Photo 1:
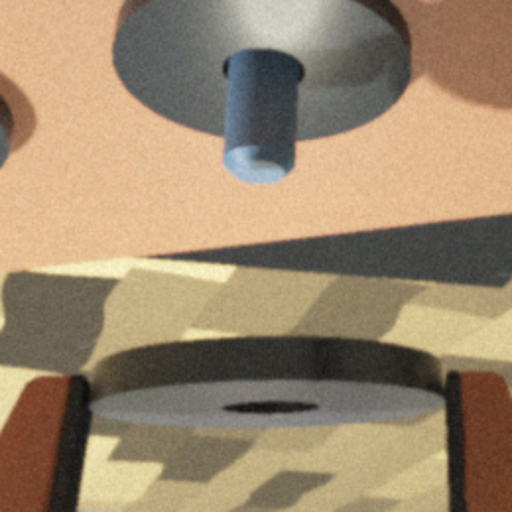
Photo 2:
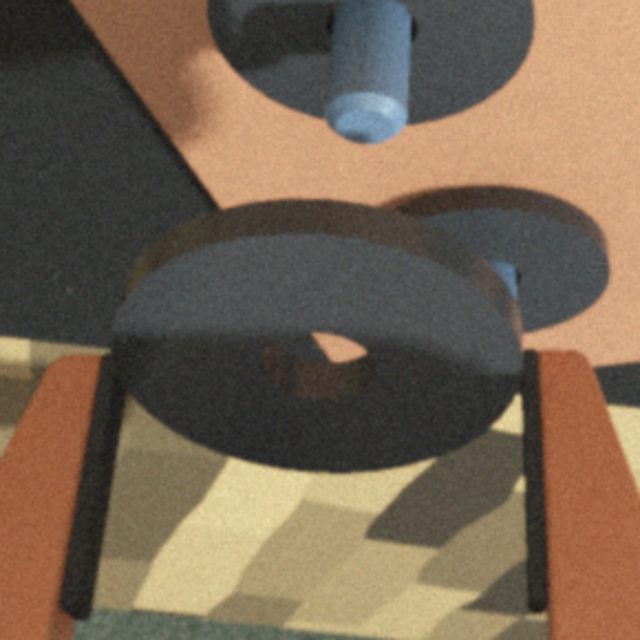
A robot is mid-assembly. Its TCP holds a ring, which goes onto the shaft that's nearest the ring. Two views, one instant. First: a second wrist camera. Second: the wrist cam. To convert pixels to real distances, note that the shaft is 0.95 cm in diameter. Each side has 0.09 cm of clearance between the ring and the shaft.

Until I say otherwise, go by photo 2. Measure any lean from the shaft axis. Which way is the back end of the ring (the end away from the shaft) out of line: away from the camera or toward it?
Toward it

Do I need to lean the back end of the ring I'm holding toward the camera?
No.

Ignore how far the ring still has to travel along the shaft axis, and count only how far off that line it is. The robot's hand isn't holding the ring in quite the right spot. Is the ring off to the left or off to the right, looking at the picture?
It's off to the left.

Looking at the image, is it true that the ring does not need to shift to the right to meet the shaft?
No

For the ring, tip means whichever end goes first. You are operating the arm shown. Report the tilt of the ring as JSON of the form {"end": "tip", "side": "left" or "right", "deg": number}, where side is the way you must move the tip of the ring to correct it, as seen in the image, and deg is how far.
{"end": "tip", "side": "left", "deg": 2}
